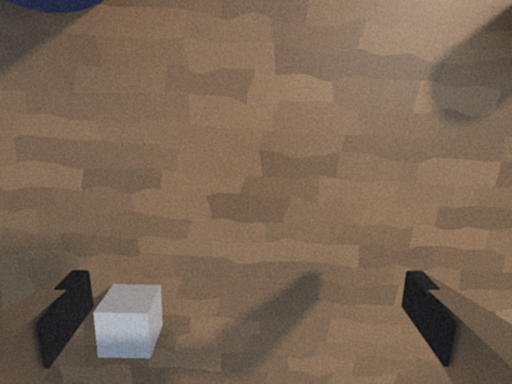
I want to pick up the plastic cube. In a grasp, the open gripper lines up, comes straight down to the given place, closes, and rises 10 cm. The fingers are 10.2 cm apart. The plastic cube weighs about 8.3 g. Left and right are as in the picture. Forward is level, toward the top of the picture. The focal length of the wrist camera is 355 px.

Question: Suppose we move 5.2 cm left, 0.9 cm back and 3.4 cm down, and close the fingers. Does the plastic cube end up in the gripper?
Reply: No
